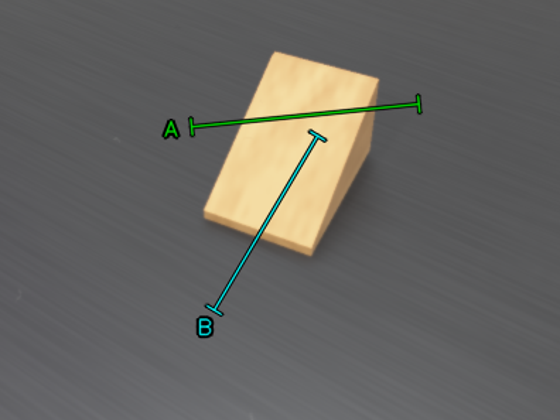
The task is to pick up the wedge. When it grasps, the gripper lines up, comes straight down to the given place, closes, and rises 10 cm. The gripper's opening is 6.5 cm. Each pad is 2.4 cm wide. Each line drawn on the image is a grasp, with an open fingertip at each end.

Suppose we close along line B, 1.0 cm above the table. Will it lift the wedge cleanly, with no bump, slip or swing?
No.
